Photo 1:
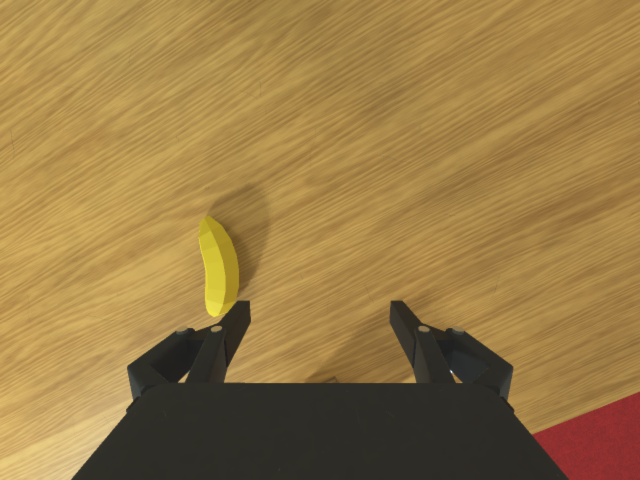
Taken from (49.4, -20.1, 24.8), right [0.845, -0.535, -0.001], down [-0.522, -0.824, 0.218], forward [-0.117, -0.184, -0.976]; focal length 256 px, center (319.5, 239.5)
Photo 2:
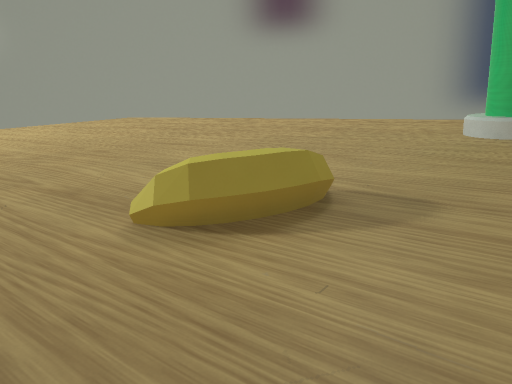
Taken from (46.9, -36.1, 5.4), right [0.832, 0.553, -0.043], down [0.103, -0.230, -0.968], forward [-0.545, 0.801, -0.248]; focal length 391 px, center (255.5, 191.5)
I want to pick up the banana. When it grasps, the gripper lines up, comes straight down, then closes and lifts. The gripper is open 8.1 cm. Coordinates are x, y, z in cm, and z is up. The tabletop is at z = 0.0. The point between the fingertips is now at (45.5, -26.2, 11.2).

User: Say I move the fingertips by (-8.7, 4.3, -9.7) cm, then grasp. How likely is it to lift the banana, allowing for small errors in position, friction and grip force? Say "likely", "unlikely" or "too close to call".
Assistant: too close to call
